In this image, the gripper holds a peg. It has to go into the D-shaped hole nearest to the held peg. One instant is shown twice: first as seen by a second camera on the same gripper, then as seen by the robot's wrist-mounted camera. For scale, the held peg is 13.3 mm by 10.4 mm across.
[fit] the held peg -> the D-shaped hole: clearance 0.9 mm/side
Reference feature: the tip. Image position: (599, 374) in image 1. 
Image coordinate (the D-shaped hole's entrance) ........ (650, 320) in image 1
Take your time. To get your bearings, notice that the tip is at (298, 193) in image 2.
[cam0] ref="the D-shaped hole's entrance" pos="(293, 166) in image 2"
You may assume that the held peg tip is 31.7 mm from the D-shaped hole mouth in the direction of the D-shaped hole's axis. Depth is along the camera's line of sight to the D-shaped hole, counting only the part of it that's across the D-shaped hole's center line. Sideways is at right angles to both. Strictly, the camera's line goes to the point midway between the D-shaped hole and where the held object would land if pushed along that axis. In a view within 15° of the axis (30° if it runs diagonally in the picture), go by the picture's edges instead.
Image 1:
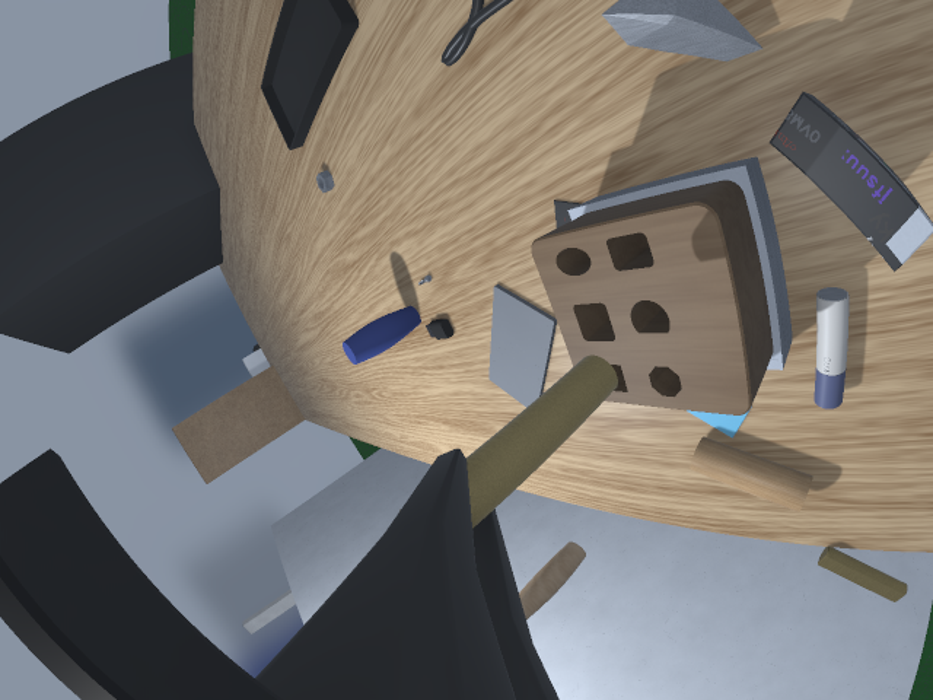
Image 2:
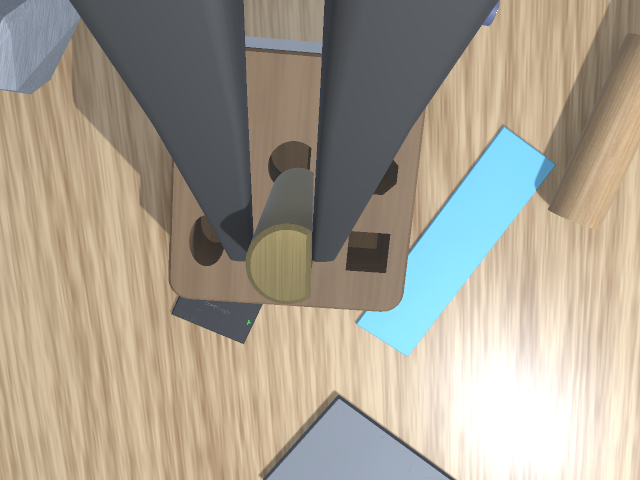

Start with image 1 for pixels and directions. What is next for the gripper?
Tilt the peg's tail end 3 degrees away from the camera, pivoting on its tip. Twist it 4 degrees clockwise, as seen from its tail end. Shift the peg 2 mm towards the camera. Then slide it straight in.
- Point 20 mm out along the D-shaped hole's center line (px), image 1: (621, 350)
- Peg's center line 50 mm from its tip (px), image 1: (478, 485)
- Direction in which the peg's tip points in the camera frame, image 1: [0.71, -0.46, 0.53]
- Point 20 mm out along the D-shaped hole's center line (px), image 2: (293, 179)
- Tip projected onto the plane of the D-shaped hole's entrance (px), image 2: (298, 172)
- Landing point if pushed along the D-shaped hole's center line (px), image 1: (647, 324)
